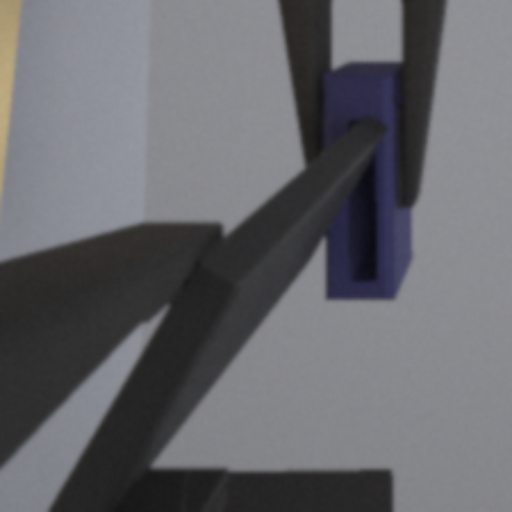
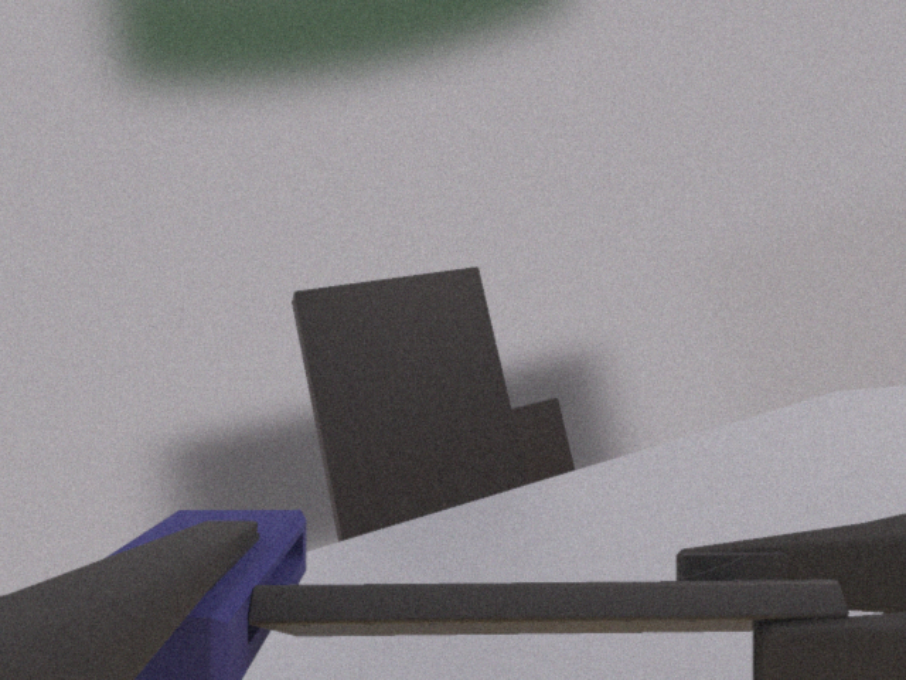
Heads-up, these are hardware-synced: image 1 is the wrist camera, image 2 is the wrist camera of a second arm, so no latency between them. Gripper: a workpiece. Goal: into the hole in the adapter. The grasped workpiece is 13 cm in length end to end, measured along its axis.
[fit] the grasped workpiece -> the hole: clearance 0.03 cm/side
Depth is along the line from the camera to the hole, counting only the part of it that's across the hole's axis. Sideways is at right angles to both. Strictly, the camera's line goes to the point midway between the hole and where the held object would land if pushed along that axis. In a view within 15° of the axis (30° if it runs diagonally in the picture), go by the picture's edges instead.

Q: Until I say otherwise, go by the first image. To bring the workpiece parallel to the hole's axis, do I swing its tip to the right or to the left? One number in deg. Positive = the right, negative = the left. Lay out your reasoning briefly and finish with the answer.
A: Tip at [338, 188]
50 mm back along its center line: [291, 240]
If it were straight, that would be at [290, 240]
The difference has a component of 0.1 px to the right
At about 4.23 px/mm, that's 0.1 / 4.23 = 0.0 mm
Its rear end leans asin(0.0 / 50) = 0° that way
Final answer: 0
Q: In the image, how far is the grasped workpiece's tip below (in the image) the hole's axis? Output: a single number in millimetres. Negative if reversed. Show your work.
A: Tip at [338, 188], hole at [362, 200]
Gap along the axis ≈ 0.2 mm
Pushed straight in, it lands at [338, 188]
Its miss has a component of 12.4 px toward the top of the picture
Scale that way ≈ 3.43 px/mm
Offset = 12.4 / 3.43 = 3.6 mm
Final answer: -3.6
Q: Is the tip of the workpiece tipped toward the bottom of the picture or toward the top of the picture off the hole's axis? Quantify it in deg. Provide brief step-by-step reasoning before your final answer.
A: Tip at [338, 188]
50 mm back along its center line: [291, 240]
If it were straight, that would be at [290, 240]
The difference has a component of 0.3 px toward the bottom of the picture
At about 4.26 px/mm, that's 0.3 / 4.26 = 0.1 mm
Its rear end leans asin(0.1 / 50) = 0° that way
Final answer: 0°
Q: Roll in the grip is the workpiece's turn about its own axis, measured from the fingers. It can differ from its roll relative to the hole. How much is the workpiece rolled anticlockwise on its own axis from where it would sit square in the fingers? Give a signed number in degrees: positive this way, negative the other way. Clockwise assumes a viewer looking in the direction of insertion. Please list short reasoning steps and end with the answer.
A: Across its tip, its midline runs from [328, 182] to [347, 194]
Square in the fingers, that would run from [327, 188] to [348, 188]
So it's rolled about 31° clockwise
Final answer: -31
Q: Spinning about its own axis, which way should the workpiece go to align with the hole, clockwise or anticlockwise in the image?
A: It should go anticlockwise.
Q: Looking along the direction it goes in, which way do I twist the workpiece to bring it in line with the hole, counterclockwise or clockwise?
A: Twist it 31° counterclockwise.
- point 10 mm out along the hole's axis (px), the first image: [355, 210]
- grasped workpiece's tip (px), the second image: [276, 614]
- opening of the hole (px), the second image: [279, 579]
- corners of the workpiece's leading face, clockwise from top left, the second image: [251, 588], [298, 609], [295, 633], [246, 620]
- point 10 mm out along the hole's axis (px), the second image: [318, 579]
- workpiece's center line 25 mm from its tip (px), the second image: [376, 613]
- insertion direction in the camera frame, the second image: [-1.00, 0.00, -0.02]
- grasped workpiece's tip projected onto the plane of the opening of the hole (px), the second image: [275, 614]
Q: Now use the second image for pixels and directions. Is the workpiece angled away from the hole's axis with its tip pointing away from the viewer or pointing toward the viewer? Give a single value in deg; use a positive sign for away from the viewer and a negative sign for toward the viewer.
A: 0
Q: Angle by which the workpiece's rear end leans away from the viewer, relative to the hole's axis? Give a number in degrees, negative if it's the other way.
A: 0
